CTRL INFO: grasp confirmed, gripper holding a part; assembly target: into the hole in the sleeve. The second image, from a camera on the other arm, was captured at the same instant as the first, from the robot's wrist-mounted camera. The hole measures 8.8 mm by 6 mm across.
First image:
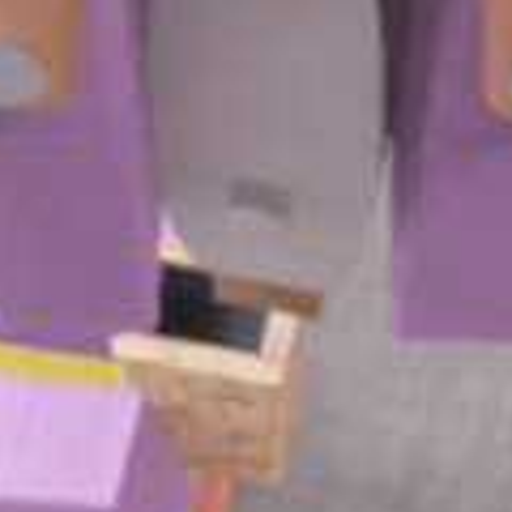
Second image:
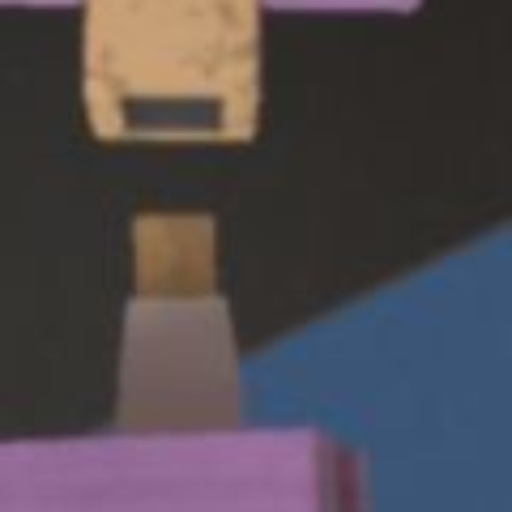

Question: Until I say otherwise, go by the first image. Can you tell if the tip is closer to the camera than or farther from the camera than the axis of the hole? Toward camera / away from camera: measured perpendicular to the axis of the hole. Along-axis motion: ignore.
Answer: Closer

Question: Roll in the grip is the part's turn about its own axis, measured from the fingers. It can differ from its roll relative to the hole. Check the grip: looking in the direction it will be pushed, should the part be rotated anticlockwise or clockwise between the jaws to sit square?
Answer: It should be rotated anticlockwise between the jaws.

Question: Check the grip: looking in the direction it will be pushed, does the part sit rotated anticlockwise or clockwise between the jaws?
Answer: It sits rotated clockwise between the jaws.

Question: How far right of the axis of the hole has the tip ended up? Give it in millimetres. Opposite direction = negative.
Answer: 5

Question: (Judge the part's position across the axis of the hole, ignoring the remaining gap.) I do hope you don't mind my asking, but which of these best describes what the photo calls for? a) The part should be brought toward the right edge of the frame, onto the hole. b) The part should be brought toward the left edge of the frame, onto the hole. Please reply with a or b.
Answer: b

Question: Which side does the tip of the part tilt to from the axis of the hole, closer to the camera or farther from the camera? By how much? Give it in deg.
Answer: Closer, 3°

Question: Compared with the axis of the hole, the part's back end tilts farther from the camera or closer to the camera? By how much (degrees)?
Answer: Farther, 3°
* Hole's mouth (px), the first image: (209, 307)
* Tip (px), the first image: (273, 282)
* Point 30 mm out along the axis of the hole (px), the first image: (196, 88)
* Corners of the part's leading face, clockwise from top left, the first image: (229, 242), (332, 263), (319, 322), (214, 301)
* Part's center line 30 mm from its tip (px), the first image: (280, 16)
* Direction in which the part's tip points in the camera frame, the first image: [0.00, 0.32, 0.95]
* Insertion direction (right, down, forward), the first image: [0.00, 0.28, 0.96]
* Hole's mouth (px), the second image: (173, 114)
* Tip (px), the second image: (173, 226)
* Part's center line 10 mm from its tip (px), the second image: (178, 379)
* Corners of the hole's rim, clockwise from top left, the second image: (122, 97), (221, 98), (219, 131), (128, 130)
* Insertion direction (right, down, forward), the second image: [0.01, -0.98, 0.20]
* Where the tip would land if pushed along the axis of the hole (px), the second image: (174, 132)
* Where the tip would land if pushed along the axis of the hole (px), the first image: (272, 318)
